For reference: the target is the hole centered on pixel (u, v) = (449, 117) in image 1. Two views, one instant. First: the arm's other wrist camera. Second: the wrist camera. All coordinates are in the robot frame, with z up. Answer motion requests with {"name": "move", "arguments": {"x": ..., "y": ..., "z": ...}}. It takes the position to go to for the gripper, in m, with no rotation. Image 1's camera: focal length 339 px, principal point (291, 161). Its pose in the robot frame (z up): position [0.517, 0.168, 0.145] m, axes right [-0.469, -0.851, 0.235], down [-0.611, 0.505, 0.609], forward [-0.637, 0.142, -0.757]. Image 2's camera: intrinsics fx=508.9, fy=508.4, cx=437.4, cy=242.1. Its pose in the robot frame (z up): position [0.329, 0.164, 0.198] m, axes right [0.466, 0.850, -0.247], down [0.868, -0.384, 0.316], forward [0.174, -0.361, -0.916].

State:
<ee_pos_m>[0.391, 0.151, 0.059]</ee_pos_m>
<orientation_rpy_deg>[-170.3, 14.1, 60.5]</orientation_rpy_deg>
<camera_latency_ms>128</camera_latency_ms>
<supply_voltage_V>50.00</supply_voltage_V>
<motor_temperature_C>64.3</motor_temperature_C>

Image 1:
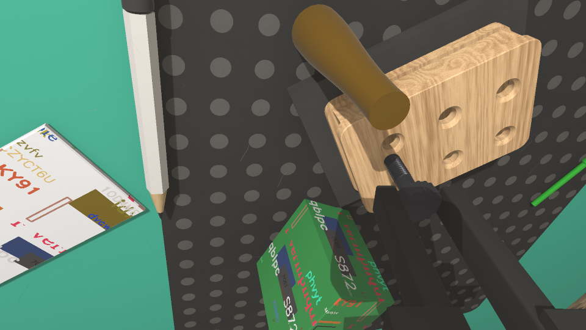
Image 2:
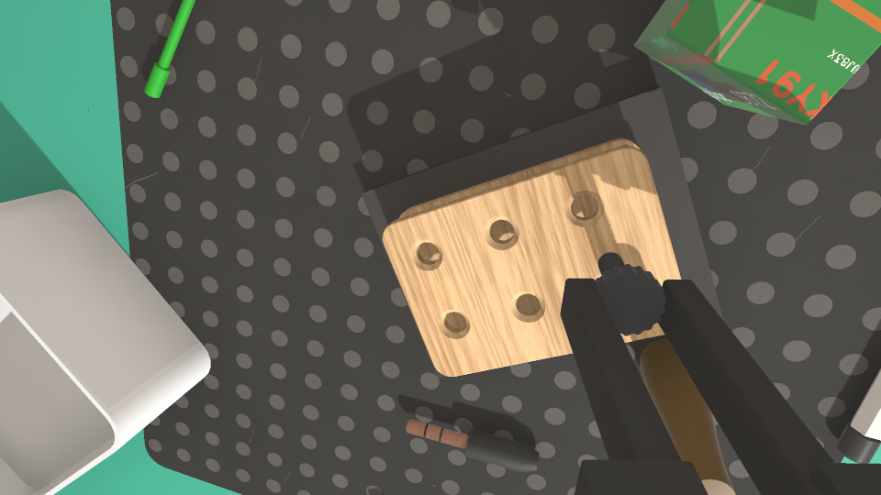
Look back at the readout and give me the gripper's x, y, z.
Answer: [0.391, 0.151, 0.059]
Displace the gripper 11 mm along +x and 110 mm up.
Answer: {"name": "move", "arguments": {"x": 0.402, "y": 0.151, "z": 0.169}}
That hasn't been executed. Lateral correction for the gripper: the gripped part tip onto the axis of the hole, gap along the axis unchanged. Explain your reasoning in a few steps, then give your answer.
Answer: Now at [0.391, 0.151, 0.059]
Move by [0.005, -0.032, 0.000]
x: 0.391 + 0.005 = 0.396
y: 0.151 - 0.032 = 0.119
z: 0.059 + 0.000 = 0.059
So: {"name": "move", "arguments": {"x": 0.396, "y": 0.119, "z": 0.059}}
